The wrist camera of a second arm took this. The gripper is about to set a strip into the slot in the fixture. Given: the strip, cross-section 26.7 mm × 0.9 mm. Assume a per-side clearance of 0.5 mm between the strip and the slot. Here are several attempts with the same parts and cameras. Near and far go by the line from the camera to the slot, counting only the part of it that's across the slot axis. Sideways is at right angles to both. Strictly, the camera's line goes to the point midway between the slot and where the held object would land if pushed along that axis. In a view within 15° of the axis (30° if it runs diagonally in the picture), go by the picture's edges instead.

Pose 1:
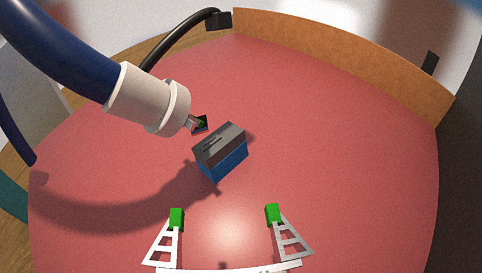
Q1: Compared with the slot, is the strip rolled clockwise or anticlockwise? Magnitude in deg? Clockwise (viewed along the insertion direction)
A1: 20° clockwise
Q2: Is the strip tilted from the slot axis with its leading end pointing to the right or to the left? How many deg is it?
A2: 7° left
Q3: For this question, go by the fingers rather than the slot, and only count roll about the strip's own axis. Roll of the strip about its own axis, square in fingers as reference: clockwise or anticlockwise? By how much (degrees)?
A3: 20° clockwise
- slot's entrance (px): (209, 141)
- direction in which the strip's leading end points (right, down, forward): [0.00, 0.75, 0.66]
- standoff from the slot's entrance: 25.6 mm

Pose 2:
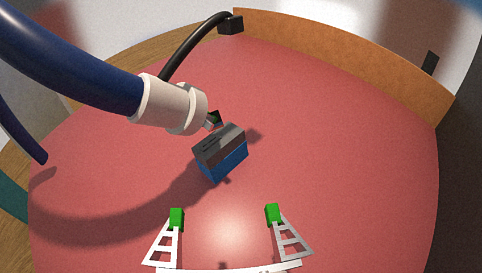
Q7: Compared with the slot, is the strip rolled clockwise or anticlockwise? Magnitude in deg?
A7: 27° clockwise
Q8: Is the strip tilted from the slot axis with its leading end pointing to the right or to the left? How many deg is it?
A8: 6° right
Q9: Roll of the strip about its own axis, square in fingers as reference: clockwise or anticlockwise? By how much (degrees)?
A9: 27° clockwise
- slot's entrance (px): (209, 141)
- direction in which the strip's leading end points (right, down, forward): [0.26, 0.79, 0.56]
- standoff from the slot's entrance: 12.7 mm

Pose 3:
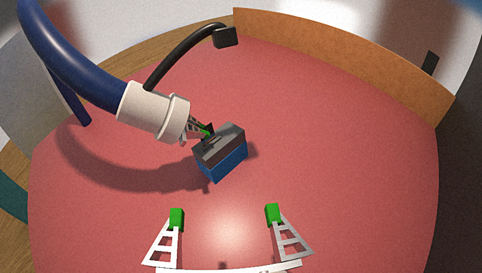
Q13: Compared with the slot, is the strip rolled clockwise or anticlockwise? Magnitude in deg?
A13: 0°
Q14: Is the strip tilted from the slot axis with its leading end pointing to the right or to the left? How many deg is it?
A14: 0°
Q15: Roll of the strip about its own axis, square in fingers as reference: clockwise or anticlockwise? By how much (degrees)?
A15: 26° anticlockwise
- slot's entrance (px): (209, 141)
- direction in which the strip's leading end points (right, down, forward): [0.10, 0.71, 0.70]
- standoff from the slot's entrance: 1.4 mm
